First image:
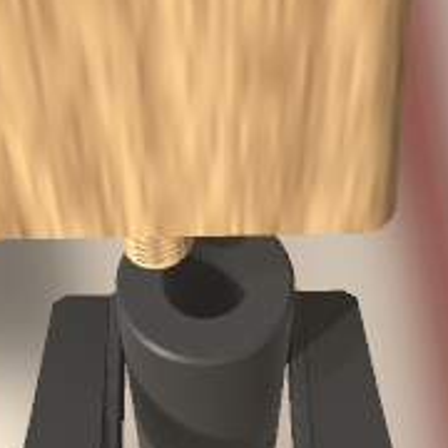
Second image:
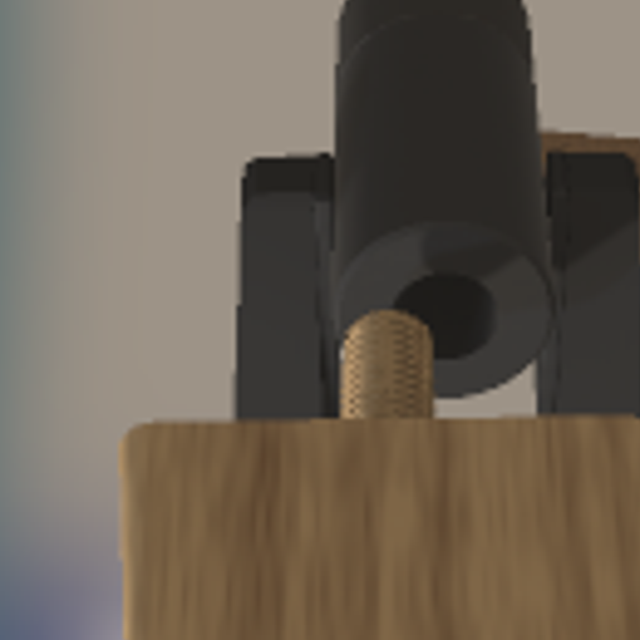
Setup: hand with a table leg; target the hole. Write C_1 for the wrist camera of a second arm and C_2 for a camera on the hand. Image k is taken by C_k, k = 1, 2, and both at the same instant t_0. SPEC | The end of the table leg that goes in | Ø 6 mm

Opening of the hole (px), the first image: [205, 279]
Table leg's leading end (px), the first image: [157, 239]
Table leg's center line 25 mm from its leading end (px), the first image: [139, 26]
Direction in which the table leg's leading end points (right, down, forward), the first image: [-0.01, 0.62, 0.79]
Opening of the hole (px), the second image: [444, 317]
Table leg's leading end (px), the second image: [388, 344]
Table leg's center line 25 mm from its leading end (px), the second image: [391, 622]
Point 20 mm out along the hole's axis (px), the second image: [452, 525]
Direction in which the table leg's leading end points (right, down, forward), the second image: [-0.01, -0.78, 0.62]
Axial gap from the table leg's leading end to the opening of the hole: 4.3 mm
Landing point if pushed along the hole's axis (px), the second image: [387, 302]
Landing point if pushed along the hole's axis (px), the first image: [159, 266]

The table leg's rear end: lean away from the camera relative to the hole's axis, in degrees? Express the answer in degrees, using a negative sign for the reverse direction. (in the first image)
0

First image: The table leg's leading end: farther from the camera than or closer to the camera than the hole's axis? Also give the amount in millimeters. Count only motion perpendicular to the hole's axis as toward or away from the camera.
Farther, 1.5 mm

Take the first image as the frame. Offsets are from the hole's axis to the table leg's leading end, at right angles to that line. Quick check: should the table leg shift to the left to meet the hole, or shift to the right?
It should shift to the right.

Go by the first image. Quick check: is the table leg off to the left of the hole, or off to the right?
It's off to the left.

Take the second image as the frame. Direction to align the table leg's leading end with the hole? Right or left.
Right
